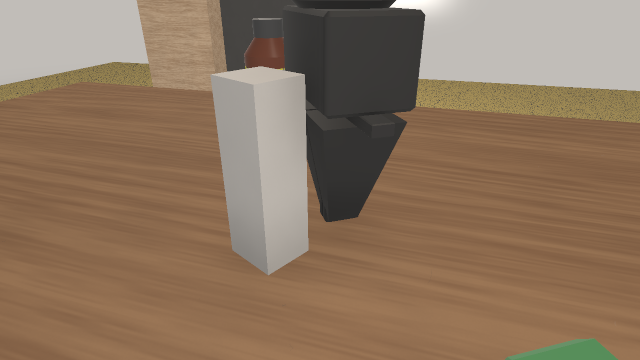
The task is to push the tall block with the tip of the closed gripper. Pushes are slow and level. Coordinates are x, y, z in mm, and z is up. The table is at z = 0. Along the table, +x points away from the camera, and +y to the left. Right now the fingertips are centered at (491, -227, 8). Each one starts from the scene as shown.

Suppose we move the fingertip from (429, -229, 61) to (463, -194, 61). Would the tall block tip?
Yes

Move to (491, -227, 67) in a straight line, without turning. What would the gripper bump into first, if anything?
Nothing

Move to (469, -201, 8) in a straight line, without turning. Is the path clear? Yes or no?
No

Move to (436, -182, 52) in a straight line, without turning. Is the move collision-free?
No
